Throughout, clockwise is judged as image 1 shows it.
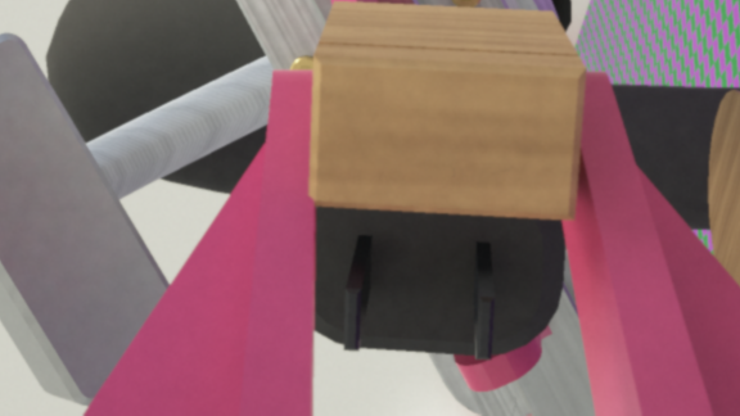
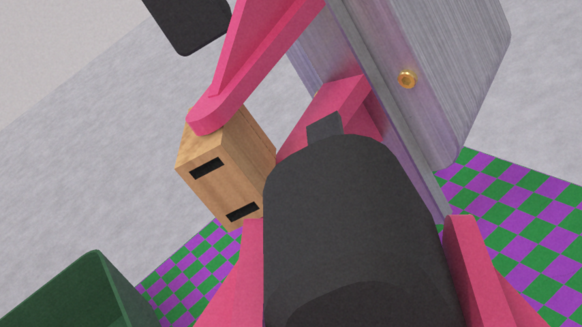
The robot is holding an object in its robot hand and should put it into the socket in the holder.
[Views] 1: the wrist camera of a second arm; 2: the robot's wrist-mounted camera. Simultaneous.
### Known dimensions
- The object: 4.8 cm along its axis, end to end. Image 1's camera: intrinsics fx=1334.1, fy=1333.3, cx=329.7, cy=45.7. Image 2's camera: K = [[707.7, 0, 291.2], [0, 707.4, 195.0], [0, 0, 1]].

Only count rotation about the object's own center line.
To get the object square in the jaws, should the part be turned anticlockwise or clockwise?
Anticlockwise
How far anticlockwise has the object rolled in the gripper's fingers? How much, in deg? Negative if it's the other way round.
-30
